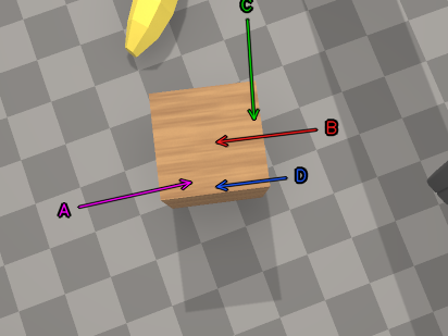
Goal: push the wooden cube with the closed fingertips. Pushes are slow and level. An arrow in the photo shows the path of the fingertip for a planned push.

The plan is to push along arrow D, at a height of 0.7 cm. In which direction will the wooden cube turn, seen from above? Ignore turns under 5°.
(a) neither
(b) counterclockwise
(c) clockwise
c

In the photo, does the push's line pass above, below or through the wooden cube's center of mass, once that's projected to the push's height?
Below it

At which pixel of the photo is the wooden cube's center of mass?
(210, 150)

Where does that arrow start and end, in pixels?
From (285, 178) to (217, 186)
